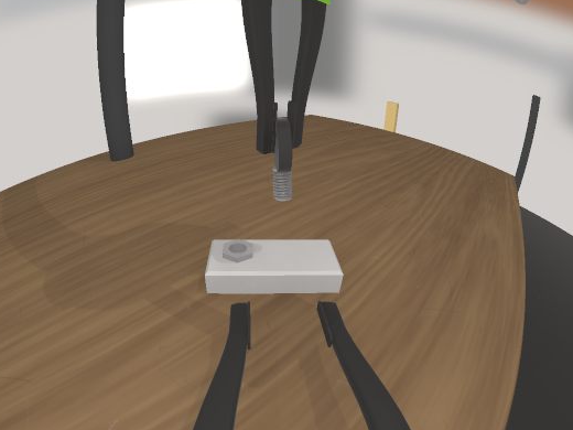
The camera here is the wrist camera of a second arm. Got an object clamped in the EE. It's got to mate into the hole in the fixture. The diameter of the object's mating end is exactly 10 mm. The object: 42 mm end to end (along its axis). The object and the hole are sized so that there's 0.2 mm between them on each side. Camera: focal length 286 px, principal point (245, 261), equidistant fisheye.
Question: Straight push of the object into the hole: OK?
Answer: No. Swing the object's top 3 degrees right and 4 degrees to the near side, pivoting on its leading end. Shift the object 24.4 mm left and 3.0 mm to the near side. Then slide it straight in.
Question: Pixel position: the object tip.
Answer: (282, 198)
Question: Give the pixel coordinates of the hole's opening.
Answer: (237, 248)
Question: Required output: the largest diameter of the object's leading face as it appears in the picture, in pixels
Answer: 18 px
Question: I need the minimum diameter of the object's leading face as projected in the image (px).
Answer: 6 px
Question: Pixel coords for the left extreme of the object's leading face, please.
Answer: (273, 198)
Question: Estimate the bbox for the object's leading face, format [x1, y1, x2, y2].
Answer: [273, 195, 291, 201]
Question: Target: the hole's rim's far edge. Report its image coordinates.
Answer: (238, 243)
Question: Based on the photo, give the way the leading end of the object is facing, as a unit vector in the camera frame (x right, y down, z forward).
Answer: [0.07, 0.84, 0.53]
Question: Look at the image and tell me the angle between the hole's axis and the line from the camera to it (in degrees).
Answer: 57 degrees
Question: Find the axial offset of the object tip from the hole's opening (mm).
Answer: 30.0 mm
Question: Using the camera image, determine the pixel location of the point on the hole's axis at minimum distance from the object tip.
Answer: (236, 199)
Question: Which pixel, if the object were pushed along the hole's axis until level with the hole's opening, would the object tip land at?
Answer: (280, 245)
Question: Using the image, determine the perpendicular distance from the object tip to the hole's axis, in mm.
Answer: 24.6 mm
